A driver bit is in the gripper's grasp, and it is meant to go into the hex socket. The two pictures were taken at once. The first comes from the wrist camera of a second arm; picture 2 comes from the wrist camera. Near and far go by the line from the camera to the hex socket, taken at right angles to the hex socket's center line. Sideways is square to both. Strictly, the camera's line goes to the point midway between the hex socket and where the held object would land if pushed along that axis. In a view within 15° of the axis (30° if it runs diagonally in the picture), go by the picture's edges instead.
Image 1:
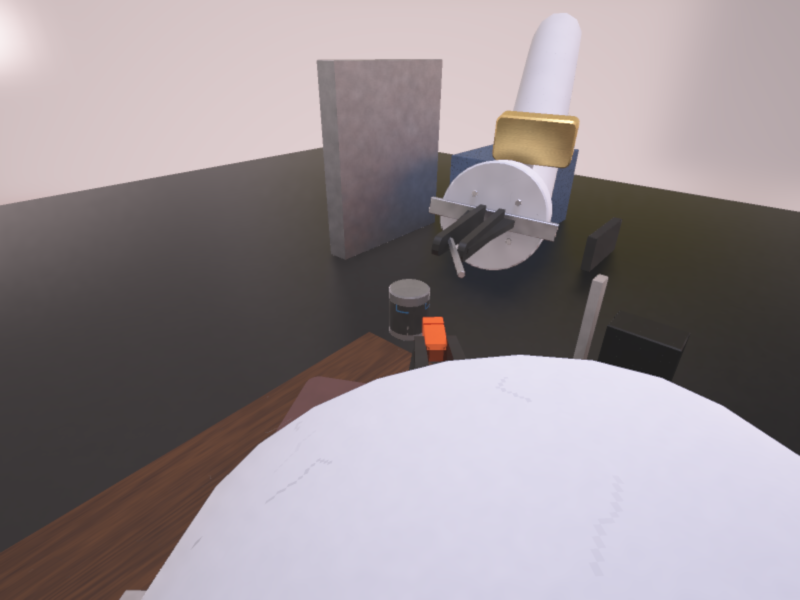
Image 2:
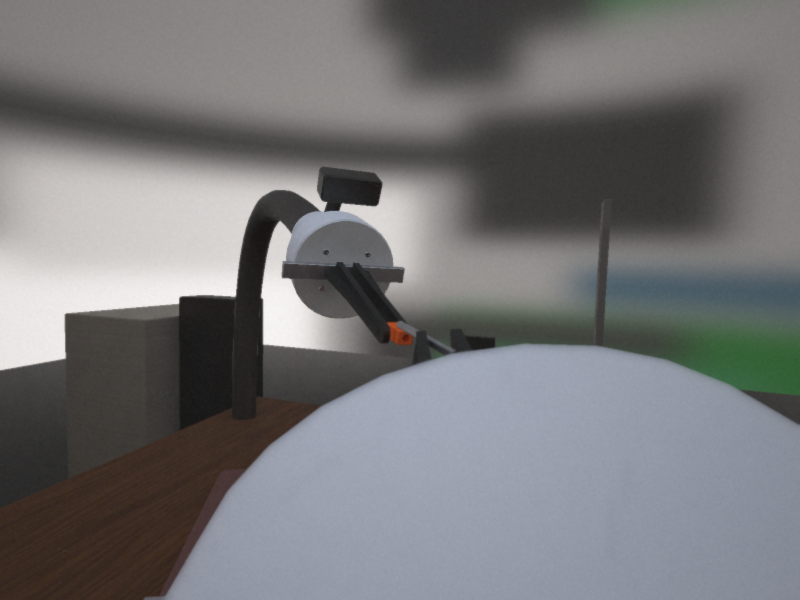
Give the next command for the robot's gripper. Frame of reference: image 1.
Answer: Roll the driver bit 18° clockwise, as seen from its rear end. Shift the driver bit 17.3 mm left and 9.2 mm away from the camera. Then push it straight in.
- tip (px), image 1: x=461, y=274
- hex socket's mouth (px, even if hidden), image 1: x=432, y=325
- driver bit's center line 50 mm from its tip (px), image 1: x=450, y=242
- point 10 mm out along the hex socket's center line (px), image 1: x=431, y=314
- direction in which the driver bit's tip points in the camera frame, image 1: [-0.01, 0.42, -0.91]
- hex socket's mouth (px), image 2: x=405, y=338
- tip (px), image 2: x=399, y=324
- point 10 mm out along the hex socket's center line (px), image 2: x=413, y=342
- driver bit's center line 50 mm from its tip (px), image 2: x=450, y=353
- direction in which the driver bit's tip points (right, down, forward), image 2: [-0.37, -0.16, 0.92]
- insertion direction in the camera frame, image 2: [-0.37, -0.16, 0.92]
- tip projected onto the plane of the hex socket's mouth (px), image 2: x=381, y=314
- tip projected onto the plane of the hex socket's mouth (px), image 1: x=468, y=297

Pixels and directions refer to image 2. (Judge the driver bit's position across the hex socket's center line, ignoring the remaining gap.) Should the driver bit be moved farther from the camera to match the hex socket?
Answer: Yes
